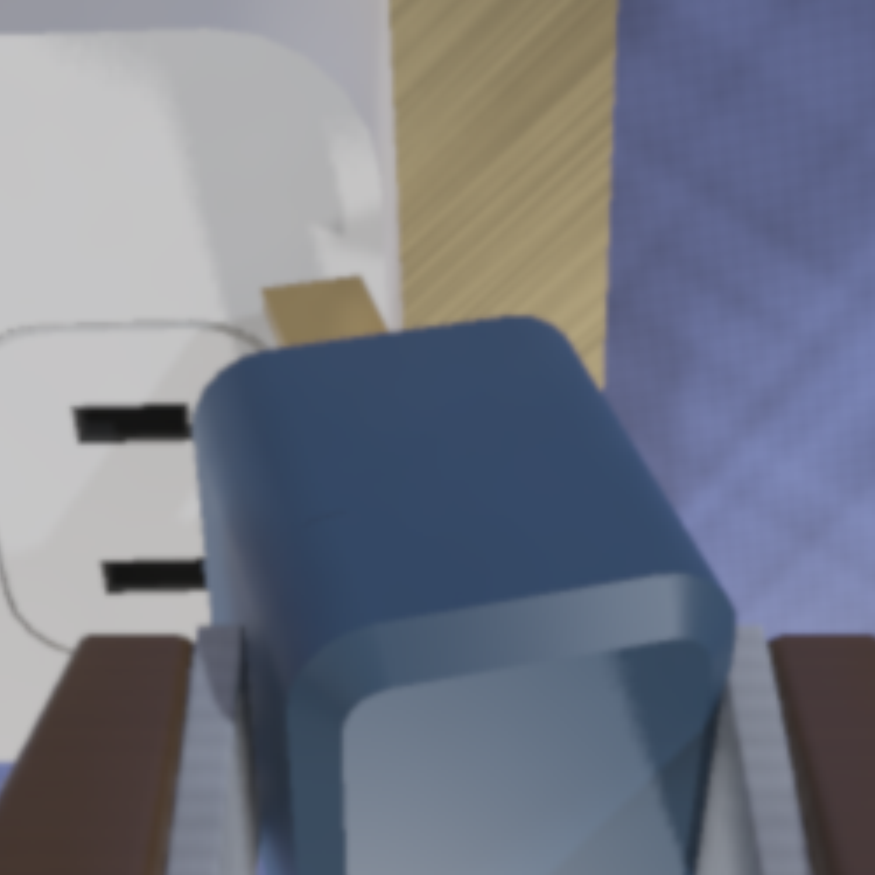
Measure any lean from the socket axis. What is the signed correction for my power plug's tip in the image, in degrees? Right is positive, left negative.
15°

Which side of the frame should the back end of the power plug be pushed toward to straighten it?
Left

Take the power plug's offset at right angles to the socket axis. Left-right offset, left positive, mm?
-10.0 mm

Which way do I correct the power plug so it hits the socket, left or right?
left

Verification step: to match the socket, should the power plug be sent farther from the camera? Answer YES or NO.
YES

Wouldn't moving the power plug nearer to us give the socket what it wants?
No

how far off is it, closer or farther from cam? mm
closer, 13.3 mm

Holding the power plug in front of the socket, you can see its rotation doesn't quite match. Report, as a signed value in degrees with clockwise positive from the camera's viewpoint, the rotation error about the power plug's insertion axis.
+2 degrees

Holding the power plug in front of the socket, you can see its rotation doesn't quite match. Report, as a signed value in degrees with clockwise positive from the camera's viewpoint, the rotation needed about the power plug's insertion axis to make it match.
-2 degrees

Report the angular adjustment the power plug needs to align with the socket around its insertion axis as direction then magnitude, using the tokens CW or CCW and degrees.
CCW 2
